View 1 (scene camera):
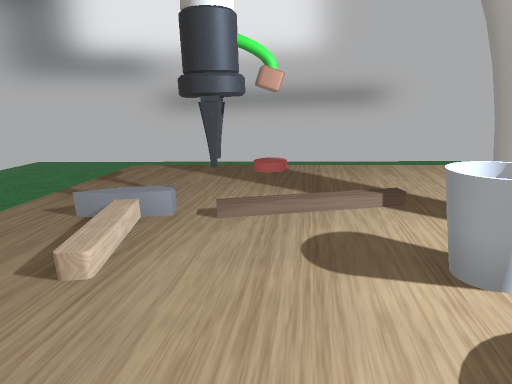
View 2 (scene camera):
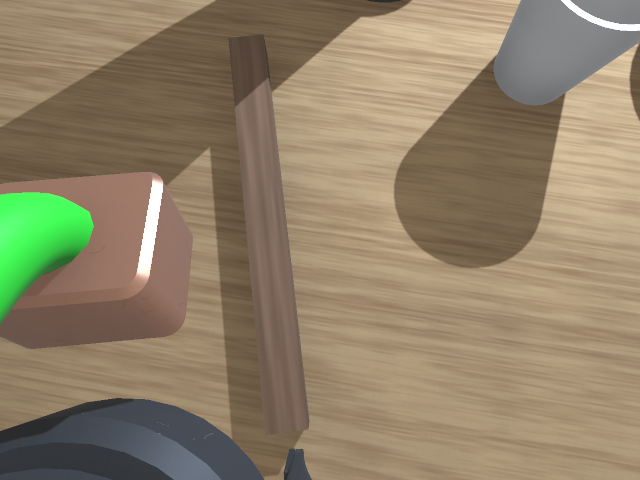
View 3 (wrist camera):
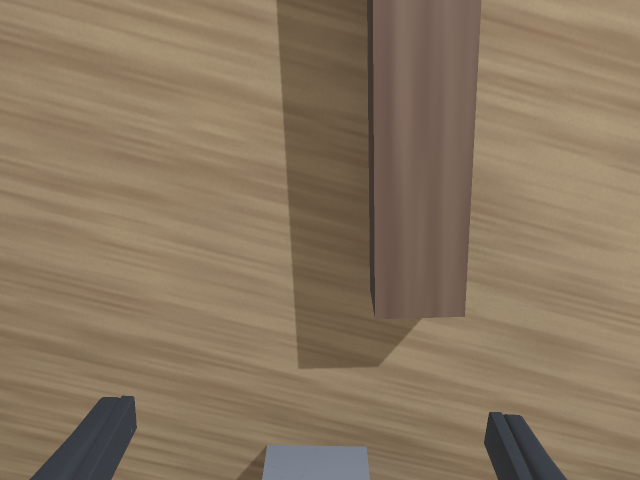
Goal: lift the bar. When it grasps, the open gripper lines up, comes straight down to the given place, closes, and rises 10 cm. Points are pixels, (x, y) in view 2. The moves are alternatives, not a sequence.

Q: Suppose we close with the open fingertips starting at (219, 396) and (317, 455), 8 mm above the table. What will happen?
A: A finger catches its edge, and pushes it aside.

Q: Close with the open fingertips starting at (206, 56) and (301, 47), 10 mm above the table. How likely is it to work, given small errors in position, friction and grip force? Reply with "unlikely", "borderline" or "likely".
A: likely

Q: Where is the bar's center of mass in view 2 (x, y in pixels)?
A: (266, 217)

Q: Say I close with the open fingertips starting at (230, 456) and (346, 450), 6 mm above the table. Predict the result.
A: The fingers miss it, and close on air.

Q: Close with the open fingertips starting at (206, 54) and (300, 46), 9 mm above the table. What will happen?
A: It's held firmly, and lifts cleanly.

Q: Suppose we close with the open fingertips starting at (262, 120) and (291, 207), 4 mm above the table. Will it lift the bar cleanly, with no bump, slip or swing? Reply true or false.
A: false

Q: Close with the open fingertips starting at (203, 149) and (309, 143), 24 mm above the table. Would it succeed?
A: No

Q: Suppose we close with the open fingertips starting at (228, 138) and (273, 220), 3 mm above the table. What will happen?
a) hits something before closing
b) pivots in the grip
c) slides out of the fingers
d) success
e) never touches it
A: a
